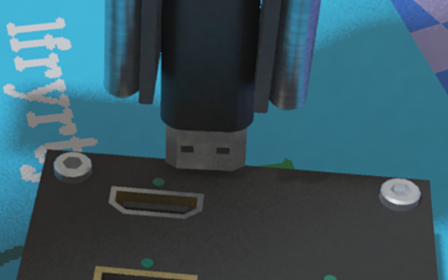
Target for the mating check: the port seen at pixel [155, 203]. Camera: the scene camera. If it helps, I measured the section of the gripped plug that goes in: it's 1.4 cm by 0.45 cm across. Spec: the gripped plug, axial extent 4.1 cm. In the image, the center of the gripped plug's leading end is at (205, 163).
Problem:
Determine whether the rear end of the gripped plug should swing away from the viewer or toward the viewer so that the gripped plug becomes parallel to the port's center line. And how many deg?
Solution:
Toward, 8°
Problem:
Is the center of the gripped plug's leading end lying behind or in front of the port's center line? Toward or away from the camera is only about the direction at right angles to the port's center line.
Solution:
Behind
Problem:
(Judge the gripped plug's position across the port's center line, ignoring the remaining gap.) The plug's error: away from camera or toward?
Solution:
Away from the camera.
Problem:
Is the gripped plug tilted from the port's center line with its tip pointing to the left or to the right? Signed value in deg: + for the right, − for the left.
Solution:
2
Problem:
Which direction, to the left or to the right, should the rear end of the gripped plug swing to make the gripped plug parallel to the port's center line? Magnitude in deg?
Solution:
Right, 2°
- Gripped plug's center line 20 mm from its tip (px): (208, 63)
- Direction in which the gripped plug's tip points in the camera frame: [0.05, 0.80, 0.60]
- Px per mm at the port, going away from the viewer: 3.9
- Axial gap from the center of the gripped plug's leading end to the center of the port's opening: 2 mm
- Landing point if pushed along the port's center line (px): (204, 171)
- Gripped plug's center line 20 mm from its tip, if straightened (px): (212, 72)
